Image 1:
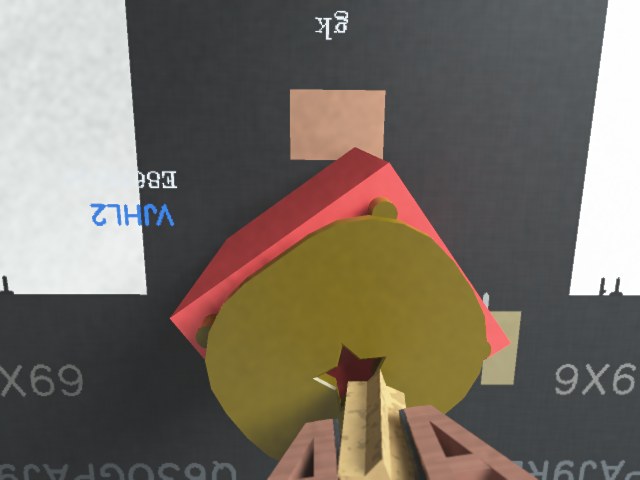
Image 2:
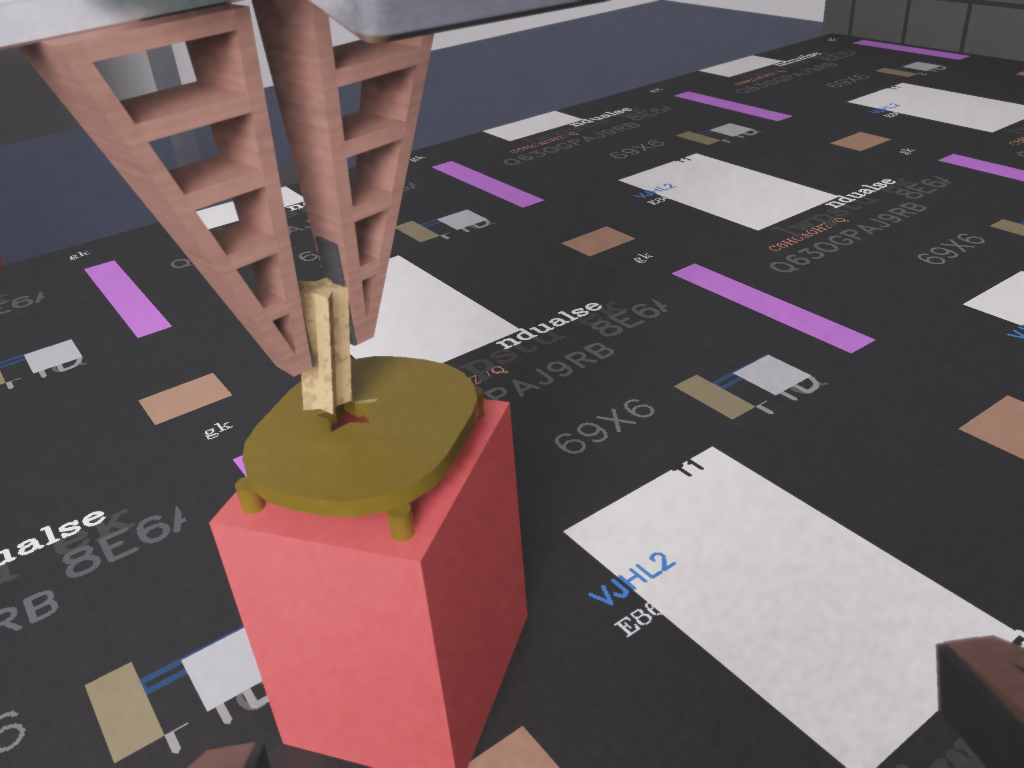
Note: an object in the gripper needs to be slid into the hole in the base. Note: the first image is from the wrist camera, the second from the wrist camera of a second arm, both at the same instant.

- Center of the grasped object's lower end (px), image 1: (374, 395)
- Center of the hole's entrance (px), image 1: (353, 378)
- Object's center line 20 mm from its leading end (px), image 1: (374, 459)
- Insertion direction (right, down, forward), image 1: [-0.02, -0.23, 0.97]
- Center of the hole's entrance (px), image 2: (346, 411)
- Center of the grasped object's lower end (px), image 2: (325, 401)
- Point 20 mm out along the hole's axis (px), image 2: (331, 335)
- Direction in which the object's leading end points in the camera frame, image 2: [-0.07, 0.86, 0.51]
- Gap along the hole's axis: 4 mm
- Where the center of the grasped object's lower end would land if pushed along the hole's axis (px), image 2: (328, 415)
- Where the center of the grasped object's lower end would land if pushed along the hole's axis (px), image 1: (371, 385)
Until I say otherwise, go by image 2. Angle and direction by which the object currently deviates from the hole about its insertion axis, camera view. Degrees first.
27° clockwise
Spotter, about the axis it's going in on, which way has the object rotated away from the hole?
Clockwise
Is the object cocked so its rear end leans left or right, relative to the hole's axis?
Right
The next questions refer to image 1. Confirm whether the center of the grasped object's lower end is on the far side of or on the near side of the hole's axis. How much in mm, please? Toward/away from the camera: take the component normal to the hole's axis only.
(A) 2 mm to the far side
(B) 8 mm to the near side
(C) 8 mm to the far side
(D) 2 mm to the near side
A
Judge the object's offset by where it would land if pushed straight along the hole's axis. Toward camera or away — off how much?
2 mm away from the camera.
